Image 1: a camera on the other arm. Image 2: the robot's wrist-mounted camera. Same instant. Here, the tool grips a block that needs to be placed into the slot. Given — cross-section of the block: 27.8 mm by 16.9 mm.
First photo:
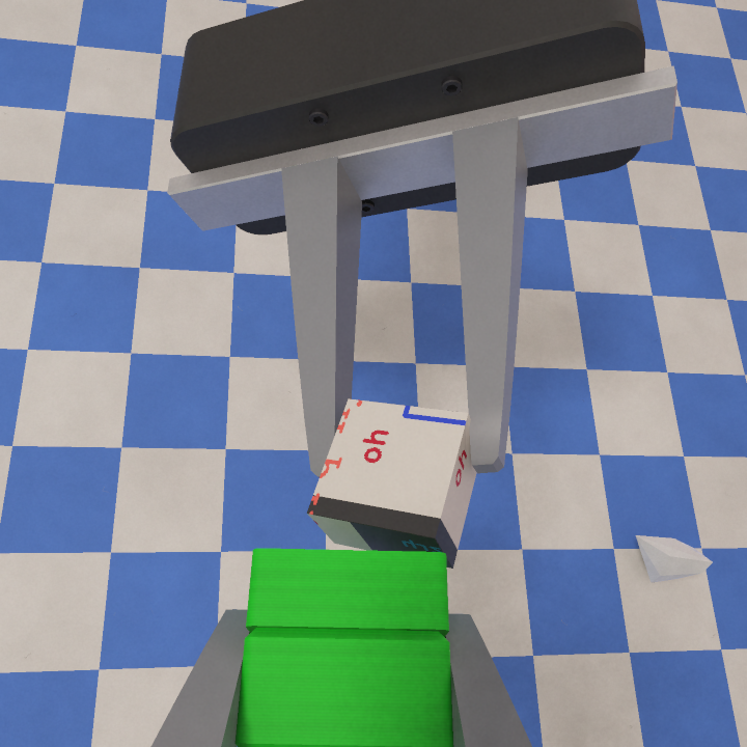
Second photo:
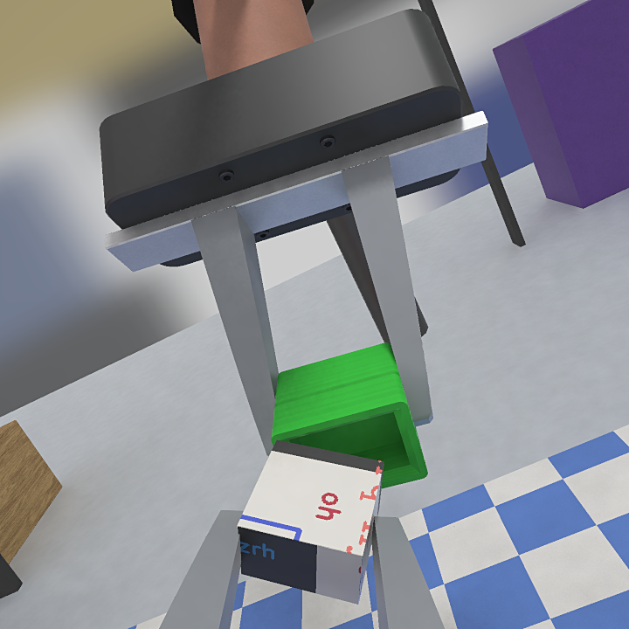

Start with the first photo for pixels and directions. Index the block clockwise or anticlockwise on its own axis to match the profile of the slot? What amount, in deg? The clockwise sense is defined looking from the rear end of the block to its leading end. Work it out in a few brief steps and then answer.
Across its leading end, its midline runs from [320, 529] to [444, 554]
Matched to the slot, that would run from [316, 521] to [445, 561]
So it's rolled about 20° clockwise
=> Anticlockwise, 20°

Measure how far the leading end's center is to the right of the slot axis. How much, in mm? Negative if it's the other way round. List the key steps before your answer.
Leading end at [380, 541], slot at [349, 566]
Gap along the axis ≈ 5.1 mm
Pushed straight in, it lands at [380, 566]
Its miss has a component of 30.4 px to the right
Scale that way ≈ 4.92 px/mm
Offset = 30.4 / 4.92 = 6.2 mm
=> 6.2

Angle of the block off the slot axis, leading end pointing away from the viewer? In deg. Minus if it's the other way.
-1

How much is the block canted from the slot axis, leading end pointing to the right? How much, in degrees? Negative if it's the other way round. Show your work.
Leading end at [380, 541]
20 mm back along its center line: [406, 455]
If it were straight, that would be at [380, 450]
The difference has a component of 25.6 px to the right
At about 4.55 px/mm, that's 25.6 / 4.55 = 5.6 mm
Its rear end leans asin(5.6 / 20) = 16° that way, so its leading end points to the left
=> -16

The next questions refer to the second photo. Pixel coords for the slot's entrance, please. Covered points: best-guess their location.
[350, 457]

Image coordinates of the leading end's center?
[328, 474]

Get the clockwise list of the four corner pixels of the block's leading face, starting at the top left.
[276, 439], [384, 461], [379, 508], [277, 485]

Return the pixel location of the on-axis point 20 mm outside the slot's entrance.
[355, 511]

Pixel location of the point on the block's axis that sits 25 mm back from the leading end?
[301, 554]

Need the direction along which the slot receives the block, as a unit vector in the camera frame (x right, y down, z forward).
[0.01, -0.42, 0.91]

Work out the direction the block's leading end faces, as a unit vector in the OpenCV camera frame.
[0.27, -0.50, 0.82]

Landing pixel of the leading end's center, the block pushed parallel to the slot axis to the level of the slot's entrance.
[327, 461]
